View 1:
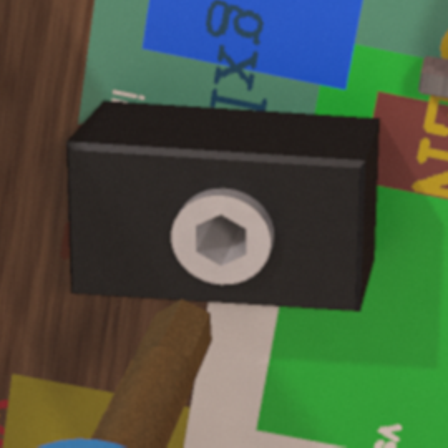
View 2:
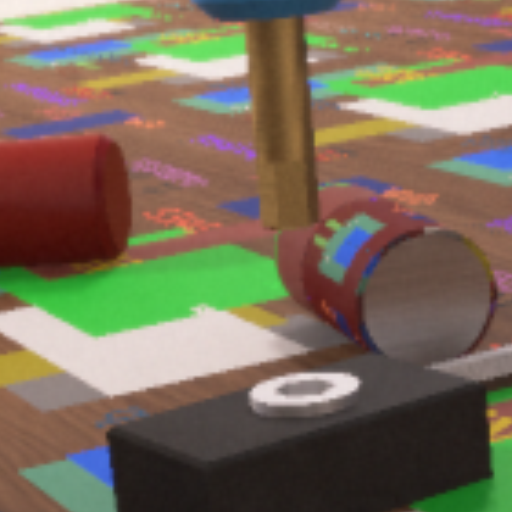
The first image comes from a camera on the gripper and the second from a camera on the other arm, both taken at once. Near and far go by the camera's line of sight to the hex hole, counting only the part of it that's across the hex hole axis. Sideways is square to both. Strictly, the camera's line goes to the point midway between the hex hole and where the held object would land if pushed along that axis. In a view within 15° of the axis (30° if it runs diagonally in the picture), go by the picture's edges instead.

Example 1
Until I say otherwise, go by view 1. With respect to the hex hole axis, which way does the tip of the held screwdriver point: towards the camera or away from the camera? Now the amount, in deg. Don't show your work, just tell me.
away, 2°
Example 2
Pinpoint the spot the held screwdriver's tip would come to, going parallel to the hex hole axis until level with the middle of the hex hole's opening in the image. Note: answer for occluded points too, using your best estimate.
(236,225)
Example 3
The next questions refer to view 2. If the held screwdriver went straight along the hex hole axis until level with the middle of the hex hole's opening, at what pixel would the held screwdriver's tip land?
(307,380)
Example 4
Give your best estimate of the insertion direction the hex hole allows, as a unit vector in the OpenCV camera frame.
[0.11, 0.95, 0.30]
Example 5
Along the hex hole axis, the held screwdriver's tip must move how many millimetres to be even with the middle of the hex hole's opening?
24 mm
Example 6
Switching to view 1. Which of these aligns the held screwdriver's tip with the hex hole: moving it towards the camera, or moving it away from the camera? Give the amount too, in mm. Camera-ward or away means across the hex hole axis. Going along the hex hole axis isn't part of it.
away, 4 mm
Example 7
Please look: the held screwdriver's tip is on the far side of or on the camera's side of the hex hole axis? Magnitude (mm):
camera's side, 4 mm
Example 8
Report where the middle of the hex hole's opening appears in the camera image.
(221,240)
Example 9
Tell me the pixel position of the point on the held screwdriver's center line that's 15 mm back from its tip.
(147,404)
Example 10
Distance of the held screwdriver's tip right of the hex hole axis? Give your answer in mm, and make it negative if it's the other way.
+1
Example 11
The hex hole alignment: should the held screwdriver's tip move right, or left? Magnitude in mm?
left, 1 mm
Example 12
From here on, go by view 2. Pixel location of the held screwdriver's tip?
(291,225)
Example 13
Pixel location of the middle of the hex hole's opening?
(304,388)
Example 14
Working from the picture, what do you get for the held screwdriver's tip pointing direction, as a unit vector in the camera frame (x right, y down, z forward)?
[0.09, 0.96, 0.27]
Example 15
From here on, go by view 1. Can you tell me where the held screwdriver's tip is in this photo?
(185,324)
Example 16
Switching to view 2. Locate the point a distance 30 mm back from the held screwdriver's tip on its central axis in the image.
(273,18)
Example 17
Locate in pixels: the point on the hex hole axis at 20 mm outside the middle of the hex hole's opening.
(291,256)
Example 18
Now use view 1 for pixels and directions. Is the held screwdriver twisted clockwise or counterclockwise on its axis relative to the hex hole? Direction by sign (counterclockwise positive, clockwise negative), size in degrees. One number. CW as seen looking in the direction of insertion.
+4
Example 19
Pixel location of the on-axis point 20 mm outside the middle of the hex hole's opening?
(177,324)
